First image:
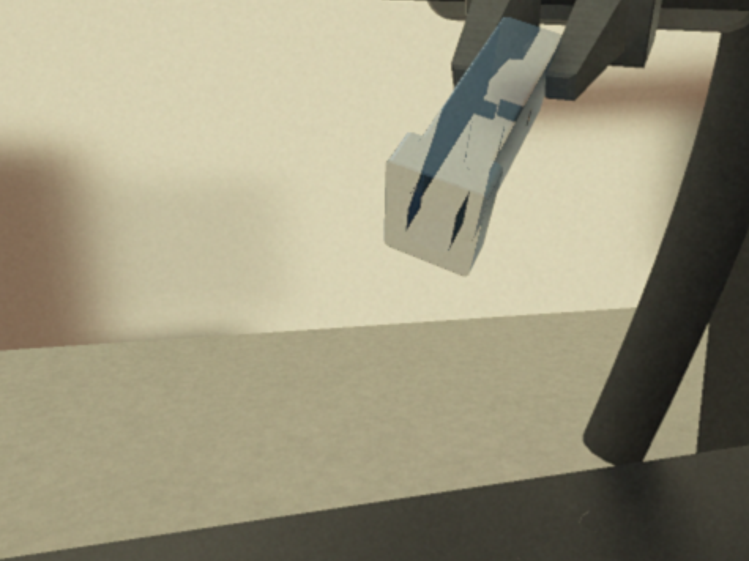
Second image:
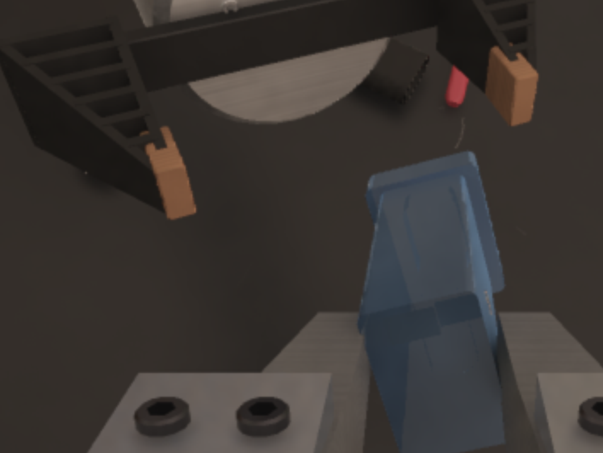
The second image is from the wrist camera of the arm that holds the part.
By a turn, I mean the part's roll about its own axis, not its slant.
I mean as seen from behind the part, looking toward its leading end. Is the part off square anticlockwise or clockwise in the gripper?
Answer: anticlockwise
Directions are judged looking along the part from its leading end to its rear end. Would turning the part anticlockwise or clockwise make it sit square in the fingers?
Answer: anticlockwise
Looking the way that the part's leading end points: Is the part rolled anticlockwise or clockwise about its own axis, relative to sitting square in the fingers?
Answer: anticlockwise
